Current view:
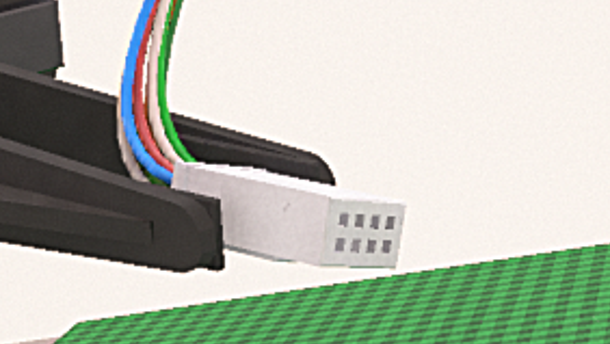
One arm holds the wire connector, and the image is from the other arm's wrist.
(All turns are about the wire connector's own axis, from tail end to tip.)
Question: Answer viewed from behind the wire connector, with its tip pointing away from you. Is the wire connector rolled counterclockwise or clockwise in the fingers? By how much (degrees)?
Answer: 18° counterclockwise
